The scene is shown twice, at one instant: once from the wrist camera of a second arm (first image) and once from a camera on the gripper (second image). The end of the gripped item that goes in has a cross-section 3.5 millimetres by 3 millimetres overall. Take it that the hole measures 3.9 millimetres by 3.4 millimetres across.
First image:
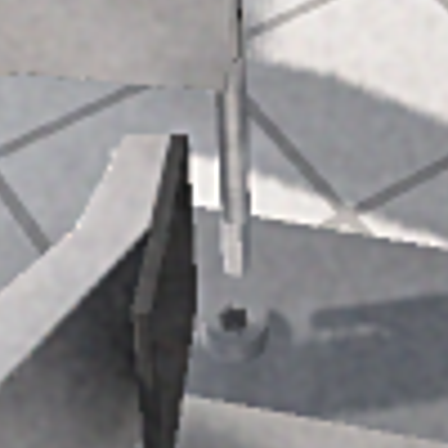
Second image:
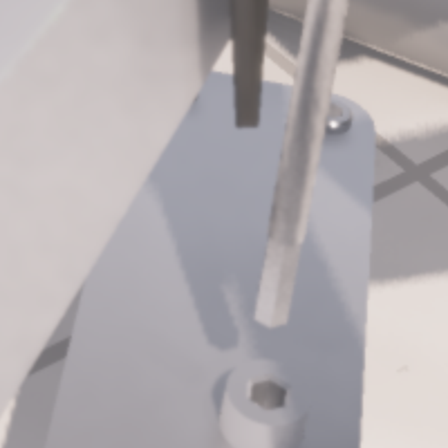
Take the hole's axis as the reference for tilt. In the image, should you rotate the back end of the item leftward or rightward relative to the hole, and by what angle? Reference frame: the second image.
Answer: Rightward, 2°

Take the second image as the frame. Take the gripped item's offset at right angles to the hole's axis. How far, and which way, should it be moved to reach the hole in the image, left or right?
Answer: 1.4 mm right

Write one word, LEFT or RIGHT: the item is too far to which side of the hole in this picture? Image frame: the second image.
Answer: LEFT

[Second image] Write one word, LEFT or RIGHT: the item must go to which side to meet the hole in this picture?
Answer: RIGHT
